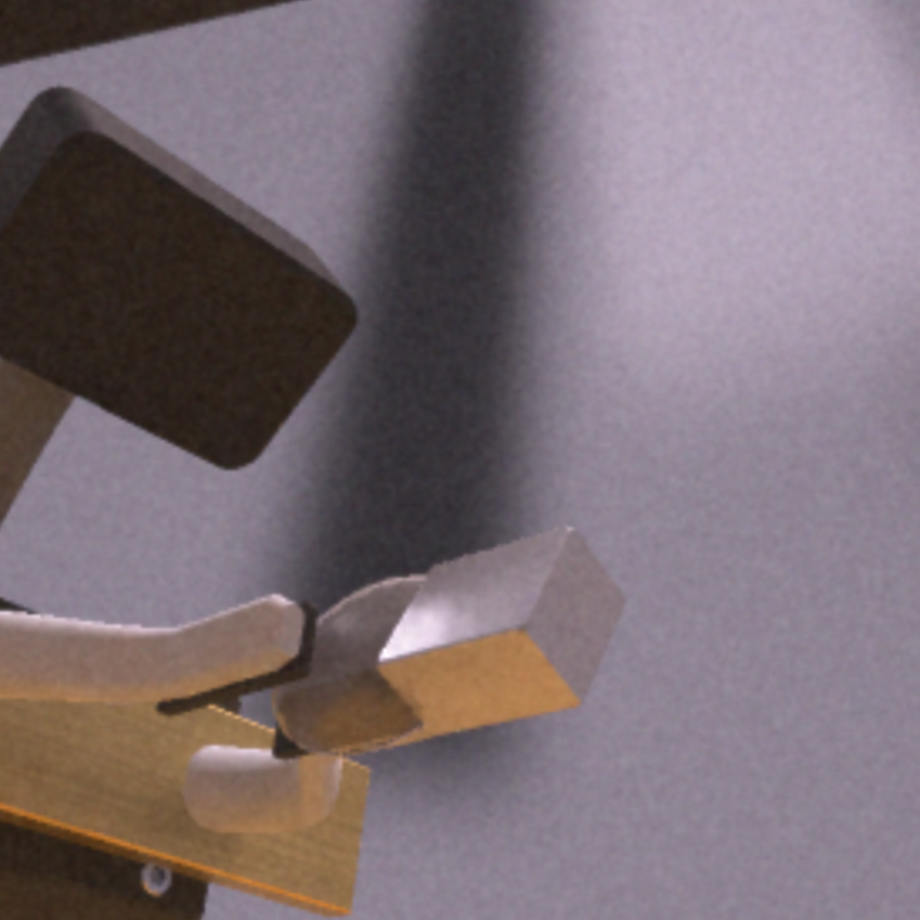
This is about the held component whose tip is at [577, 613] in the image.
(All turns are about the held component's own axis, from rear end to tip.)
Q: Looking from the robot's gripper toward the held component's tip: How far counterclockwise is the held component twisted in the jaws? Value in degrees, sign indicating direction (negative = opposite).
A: 24
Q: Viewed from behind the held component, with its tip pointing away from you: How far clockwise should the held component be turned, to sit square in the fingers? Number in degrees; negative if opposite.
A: 24
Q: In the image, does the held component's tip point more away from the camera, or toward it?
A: Toward
